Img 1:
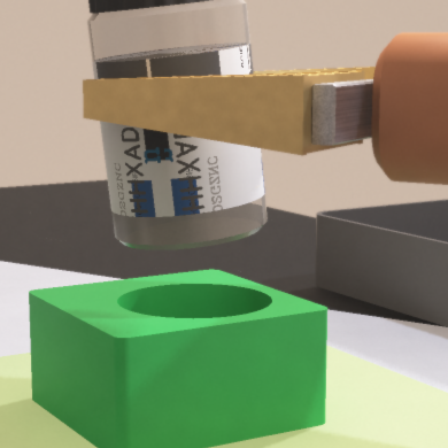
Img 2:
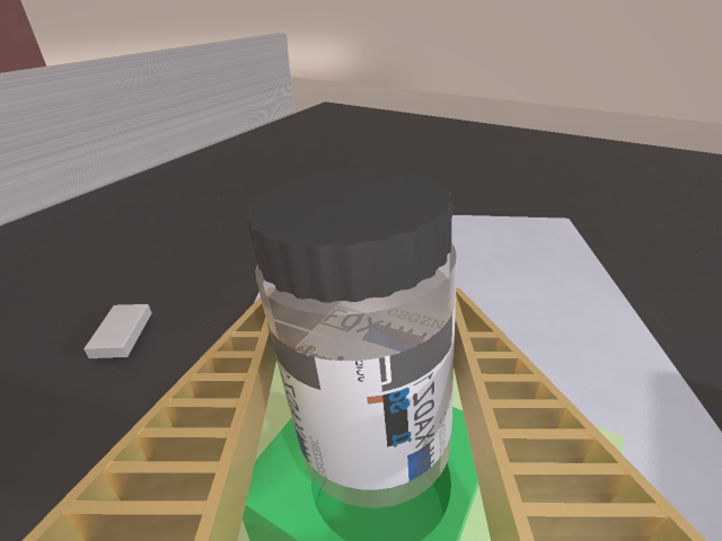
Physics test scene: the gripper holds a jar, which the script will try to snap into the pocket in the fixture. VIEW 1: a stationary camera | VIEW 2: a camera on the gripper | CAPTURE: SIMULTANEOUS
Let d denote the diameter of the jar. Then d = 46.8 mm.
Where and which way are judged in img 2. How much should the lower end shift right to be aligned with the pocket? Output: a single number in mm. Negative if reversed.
2.0
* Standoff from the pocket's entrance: 21.4 mm
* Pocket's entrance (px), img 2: (380, 473)
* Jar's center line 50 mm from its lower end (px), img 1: (173, 68)
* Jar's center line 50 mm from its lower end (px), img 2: (361, 310)
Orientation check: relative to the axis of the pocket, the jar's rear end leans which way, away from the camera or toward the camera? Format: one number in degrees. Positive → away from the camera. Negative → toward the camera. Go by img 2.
4
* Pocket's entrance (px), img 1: (194, 299)
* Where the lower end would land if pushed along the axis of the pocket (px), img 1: (192, 301)
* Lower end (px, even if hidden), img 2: (375, 437)
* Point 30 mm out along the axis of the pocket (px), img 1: (194, 204)
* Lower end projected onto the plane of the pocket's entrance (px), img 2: (374, 474)
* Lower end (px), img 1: (191, 232)
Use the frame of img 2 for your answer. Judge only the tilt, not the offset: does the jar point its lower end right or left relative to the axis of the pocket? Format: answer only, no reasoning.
Right
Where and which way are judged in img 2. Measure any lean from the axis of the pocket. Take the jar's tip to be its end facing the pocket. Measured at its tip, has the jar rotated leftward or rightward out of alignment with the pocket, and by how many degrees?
Rightward, 5°
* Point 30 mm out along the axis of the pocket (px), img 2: (382, 420)
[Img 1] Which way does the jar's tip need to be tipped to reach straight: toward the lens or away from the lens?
Toward the lens, by 2°.
